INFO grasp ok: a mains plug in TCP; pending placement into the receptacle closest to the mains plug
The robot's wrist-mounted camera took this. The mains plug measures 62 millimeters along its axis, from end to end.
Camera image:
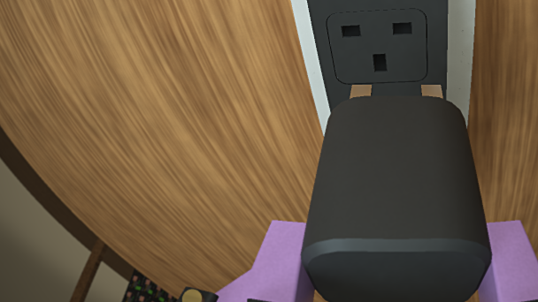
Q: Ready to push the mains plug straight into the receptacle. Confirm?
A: No. Roll the mains plug 3.5° counterclockwise, as seen from its tail end. Move the mains plug 8.2 mm left and 2.5 mm away from the camera. Then guide it straight in.
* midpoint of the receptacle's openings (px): [378, 49]
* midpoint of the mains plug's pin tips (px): [396, 111]
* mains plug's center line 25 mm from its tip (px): [396, 167]
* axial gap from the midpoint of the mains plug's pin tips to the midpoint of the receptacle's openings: 43.3 mm
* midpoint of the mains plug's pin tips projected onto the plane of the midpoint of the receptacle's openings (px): [397, 45]
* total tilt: 1.5°
